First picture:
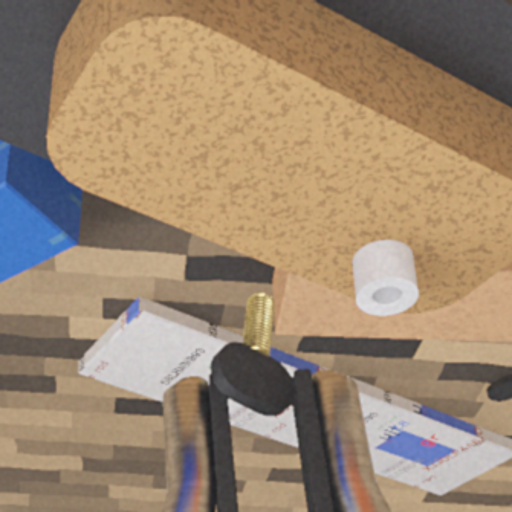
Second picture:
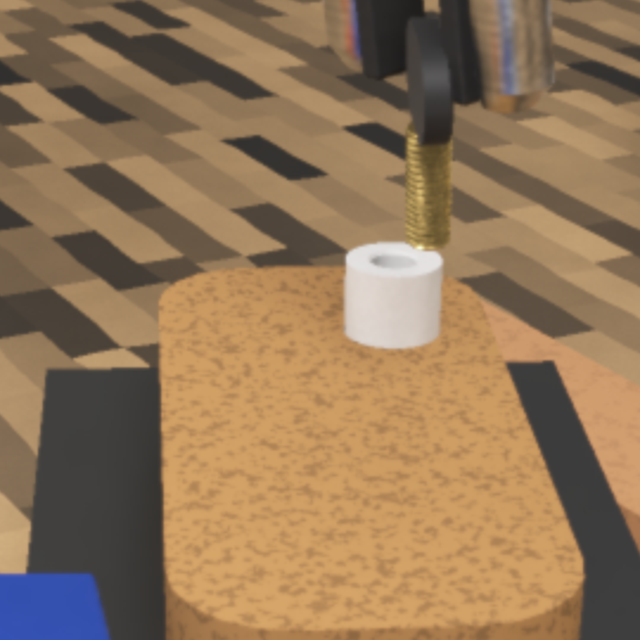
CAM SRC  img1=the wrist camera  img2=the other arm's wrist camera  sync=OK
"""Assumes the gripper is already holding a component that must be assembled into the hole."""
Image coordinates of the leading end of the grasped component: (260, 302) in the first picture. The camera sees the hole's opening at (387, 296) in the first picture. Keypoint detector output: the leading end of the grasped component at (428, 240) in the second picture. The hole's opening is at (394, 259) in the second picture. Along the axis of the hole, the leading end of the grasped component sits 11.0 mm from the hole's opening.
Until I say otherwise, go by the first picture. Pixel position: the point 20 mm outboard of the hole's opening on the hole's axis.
(400, 403)

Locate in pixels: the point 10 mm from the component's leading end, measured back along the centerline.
(255, 353)

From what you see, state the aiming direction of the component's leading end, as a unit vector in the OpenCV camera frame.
[0.14, -0.79, 0.60]

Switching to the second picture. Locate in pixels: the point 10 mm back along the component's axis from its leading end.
(428, 135)

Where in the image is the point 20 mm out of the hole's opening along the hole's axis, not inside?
(400, 60)

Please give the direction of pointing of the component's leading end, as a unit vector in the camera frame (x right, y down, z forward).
[0.02, 0.80, 0.60]

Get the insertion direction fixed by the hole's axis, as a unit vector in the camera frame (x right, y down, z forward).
[-0.02, 0.89, 0.46]

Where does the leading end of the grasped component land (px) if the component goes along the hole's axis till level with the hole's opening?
(423, 357)

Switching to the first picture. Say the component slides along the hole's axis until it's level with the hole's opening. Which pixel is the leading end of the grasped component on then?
(258, 243)

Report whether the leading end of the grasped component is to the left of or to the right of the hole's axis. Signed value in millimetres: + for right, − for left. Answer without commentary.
-18.7

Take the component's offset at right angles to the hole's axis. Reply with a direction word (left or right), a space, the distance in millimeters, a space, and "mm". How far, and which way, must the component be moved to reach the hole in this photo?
right 18.7 mm

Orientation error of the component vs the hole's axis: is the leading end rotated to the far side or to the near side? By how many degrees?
8 deg to the far side

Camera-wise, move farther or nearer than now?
Farther

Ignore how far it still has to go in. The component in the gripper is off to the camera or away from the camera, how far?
To the camera, 16.2 mm.

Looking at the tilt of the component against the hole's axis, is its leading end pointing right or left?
Right

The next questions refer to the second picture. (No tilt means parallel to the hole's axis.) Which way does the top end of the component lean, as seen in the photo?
Left

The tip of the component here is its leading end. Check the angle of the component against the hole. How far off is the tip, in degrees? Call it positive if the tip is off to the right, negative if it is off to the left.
+2°
